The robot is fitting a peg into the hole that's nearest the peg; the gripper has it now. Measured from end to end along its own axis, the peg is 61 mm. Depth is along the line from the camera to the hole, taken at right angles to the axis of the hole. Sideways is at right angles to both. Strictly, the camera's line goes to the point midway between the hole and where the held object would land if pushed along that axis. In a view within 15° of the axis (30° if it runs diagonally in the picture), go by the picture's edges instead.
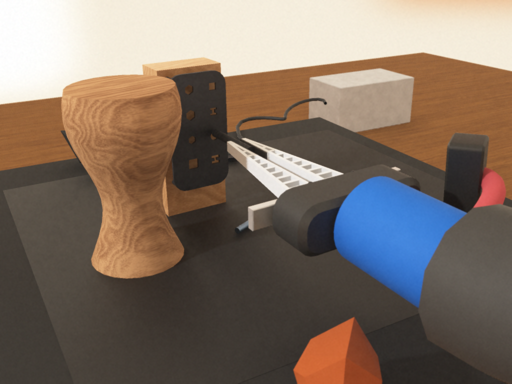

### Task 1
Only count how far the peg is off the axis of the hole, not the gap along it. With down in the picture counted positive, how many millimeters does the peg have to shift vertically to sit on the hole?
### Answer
2.4 mm
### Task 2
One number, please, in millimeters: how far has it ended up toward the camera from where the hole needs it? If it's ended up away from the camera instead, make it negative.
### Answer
+1.6 mm
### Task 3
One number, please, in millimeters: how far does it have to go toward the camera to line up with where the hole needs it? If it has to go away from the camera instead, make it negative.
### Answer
-1.6 mm
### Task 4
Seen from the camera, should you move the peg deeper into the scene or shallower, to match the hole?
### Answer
Deeper
